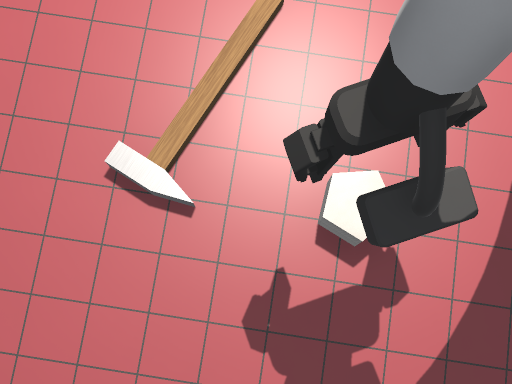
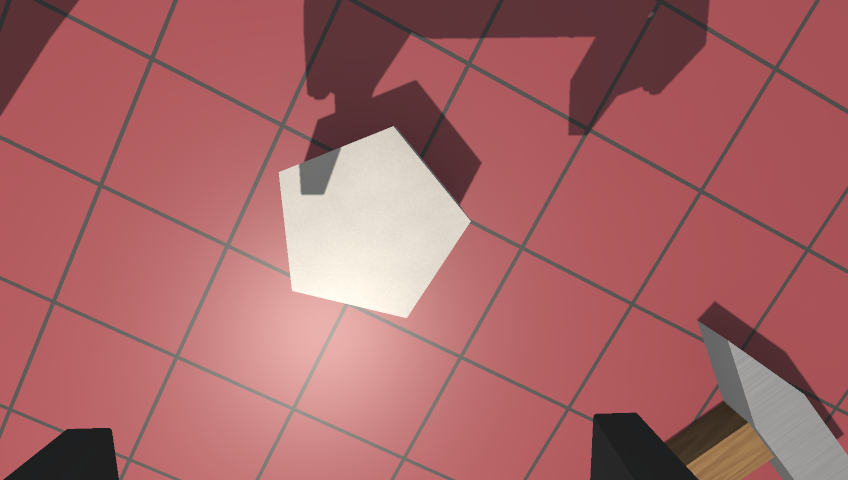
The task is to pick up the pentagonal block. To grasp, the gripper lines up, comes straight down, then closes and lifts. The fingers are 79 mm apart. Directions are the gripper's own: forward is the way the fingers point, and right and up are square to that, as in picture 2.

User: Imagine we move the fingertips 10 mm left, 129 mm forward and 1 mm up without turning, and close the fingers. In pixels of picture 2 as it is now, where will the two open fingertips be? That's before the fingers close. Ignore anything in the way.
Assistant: (263, 274) and (460, 270)

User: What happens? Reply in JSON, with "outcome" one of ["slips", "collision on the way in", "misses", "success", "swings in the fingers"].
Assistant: {"outcome": "success"}
